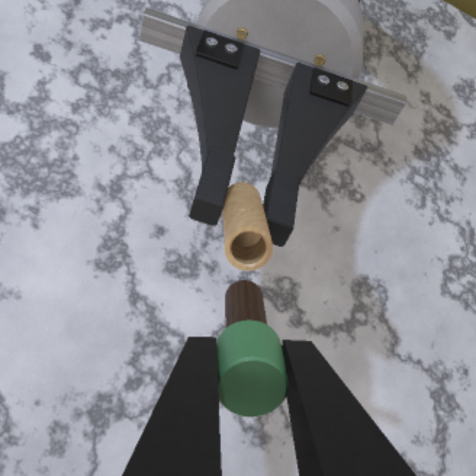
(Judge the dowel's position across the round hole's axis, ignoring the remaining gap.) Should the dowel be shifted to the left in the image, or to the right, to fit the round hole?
It should be shifted to the right.

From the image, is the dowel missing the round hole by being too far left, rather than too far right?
Yes
